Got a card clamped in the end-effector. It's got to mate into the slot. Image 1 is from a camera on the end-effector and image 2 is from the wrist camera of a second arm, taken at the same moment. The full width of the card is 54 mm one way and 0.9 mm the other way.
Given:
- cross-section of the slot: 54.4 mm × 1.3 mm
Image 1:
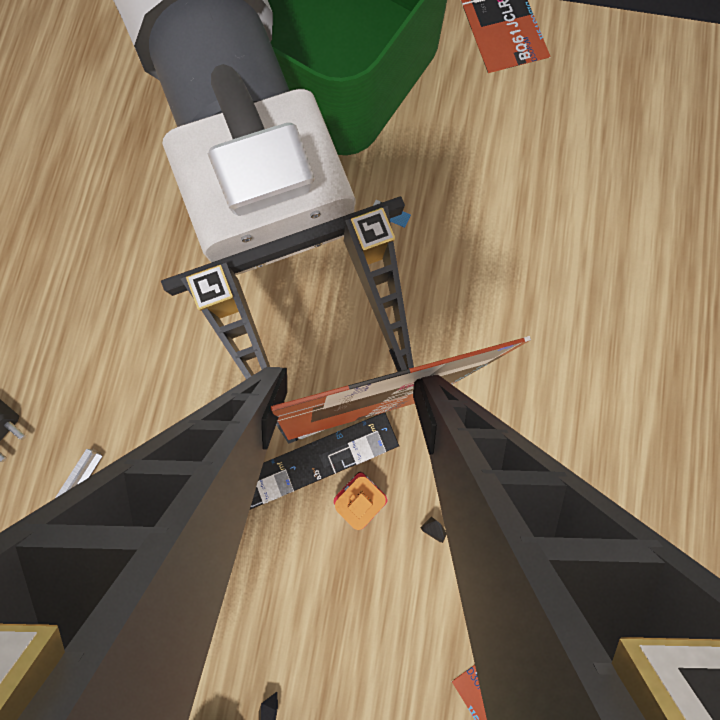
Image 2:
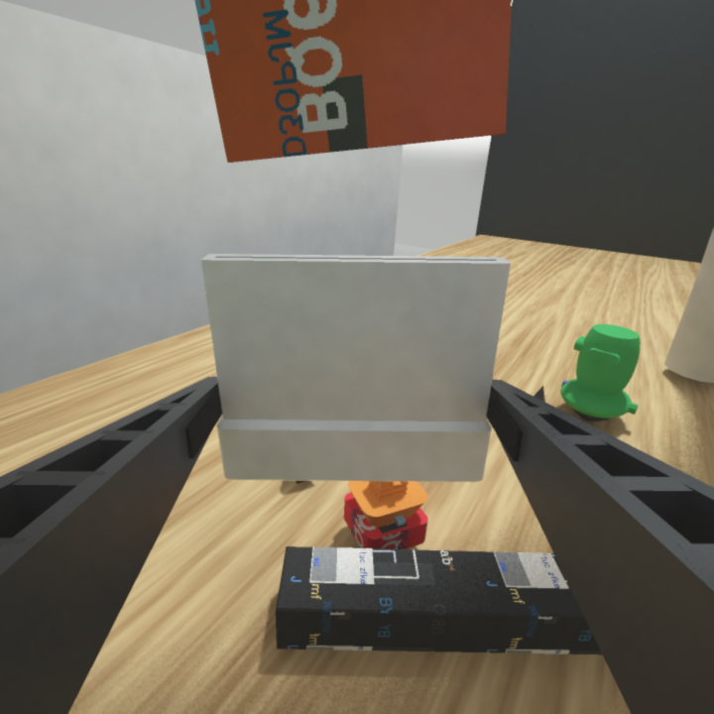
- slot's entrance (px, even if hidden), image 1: [350, 401]
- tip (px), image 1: [357, 418]
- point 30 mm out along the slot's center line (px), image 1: [350, 392]
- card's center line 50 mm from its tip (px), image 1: [378, 399]
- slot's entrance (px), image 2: [356, 258]
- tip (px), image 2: [361, 149]
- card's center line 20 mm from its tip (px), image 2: [350, 23]
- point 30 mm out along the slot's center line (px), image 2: [358, 76]
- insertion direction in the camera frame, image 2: [-0.01, 0.91, 0.42]
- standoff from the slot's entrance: 19 mm
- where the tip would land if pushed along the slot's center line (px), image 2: [359, 249]
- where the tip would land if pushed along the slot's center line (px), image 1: [356, 421]

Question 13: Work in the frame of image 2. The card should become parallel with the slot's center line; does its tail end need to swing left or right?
right

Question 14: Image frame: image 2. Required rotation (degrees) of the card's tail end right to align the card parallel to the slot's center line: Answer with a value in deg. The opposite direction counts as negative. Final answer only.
+6

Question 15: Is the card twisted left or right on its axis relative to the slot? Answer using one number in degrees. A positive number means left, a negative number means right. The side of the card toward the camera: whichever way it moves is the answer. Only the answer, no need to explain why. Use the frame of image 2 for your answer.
+5

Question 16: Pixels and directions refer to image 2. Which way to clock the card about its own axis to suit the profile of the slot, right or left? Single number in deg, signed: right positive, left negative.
+5

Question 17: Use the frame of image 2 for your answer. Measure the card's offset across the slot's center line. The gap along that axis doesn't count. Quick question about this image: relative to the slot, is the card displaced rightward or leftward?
It's displaced rightward.

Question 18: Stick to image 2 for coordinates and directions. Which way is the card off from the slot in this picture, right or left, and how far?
Right, 1 mm

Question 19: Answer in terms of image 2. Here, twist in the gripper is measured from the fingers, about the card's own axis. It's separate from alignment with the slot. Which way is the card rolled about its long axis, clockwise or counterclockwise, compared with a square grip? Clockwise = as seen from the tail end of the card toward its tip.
counterclockwise

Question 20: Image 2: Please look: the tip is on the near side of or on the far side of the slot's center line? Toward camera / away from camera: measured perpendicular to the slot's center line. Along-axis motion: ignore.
far side

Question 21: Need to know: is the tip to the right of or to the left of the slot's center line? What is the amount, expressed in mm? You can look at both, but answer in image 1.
right, 3 mm
